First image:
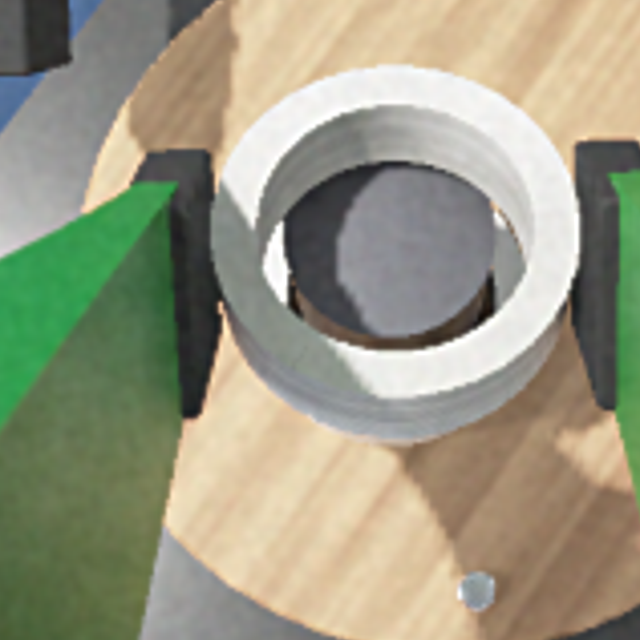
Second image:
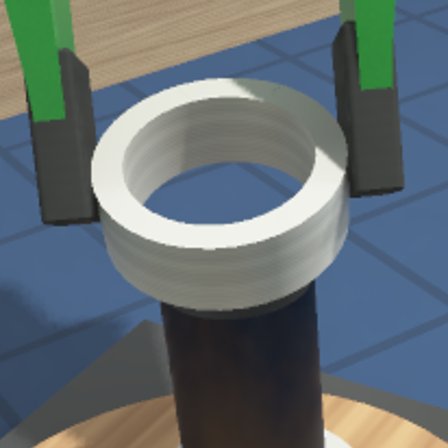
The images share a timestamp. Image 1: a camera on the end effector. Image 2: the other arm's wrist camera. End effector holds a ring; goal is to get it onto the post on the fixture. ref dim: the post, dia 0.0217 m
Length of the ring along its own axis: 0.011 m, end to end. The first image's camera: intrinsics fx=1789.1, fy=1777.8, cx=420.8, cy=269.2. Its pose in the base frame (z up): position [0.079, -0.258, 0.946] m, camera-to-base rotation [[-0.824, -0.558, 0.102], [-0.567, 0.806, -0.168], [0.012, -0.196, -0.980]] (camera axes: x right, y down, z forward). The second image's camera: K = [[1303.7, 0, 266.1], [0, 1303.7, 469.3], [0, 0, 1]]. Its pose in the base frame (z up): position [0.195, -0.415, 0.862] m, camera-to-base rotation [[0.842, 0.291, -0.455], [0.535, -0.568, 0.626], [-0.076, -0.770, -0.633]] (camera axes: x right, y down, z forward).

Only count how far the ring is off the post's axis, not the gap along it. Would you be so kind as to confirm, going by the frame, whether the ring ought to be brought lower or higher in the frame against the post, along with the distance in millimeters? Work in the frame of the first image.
Higher, 5.6 mm
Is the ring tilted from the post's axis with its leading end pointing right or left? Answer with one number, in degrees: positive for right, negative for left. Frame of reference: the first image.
-0.2
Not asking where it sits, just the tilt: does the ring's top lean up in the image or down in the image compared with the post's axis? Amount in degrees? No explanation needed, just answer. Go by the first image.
13.8 deg up
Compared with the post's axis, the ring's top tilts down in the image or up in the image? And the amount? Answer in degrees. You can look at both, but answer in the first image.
13.8 deg up
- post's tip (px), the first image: [389, 231]
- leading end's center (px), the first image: [395, 275]
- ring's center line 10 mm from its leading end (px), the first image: [395, 230]
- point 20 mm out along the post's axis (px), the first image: [387, 183]
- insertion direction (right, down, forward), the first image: [-0.01, 0.20, 0.98]
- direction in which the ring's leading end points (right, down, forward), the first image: [-0.02, 0.42, 0.91]
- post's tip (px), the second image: [235, 276]
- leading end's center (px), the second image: [226, 222]
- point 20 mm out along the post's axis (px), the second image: [221, 141]
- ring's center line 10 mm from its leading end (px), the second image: [219, 166]
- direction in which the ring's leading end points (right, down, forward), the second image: [0.07, 0.60, 0.80]
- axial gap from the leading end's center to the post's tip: 5.3 mm
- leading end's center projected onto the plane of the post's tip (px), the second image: [230, 256]
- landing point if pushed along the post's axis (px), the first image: [395, 285]
